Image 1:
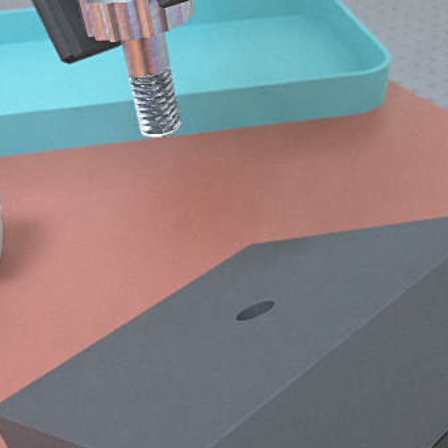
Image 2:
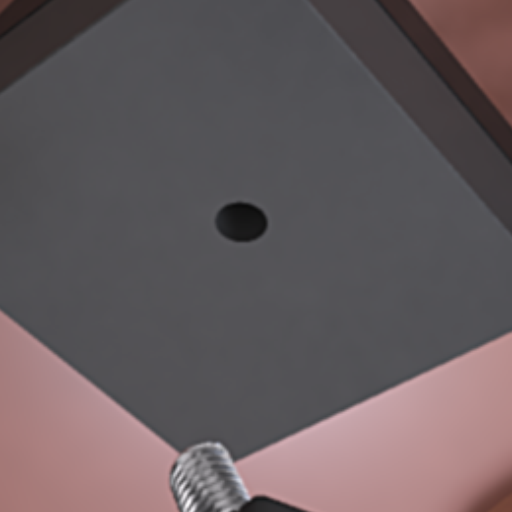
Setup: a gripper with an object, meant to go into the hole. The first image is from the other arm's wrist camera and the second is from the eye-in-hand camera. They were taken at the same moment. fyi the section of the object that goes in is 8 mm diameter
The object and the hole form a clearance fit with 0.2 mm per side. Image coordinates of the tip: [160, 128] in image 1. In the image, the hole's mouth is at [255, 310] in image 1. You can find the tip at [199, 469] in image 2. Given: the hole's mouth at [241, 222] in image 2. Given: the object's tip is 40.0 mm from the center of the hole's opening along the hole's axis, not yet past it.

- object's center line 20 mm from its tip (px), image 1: [139, 21]
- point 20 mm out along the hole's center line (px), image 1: [215, 220]
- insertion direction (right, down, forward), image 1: [0.41, 0.88, 0.26]
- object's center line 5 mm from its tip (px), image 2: [211, 499]
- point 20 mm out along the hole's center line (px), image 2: [230, 322]
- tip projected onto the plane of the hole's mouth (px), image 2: [229, 235]
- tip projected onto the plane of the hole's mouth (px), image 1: [242, 312]
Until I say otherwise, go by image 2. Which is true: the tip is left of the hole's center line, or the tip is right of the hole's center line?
left
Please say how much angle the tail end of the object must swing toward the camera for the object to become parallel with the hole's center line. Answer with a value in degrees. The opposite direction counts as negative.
-17
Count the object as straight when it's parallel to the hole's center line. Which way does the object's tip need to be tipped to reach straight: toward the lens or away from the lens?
Toward the lens, by 17°.
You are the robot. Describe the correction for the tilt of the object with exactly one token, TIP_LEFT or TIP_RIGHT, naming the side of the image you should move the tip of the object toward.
TIP_RIGHT
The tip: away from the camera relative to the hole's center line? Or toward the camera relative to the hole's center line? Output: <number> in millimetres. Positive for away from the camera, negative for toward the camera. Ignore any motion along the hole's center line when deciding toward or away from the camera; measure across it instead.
3
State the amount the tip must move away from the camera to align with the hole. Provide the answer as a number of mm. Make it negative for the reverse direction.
-3
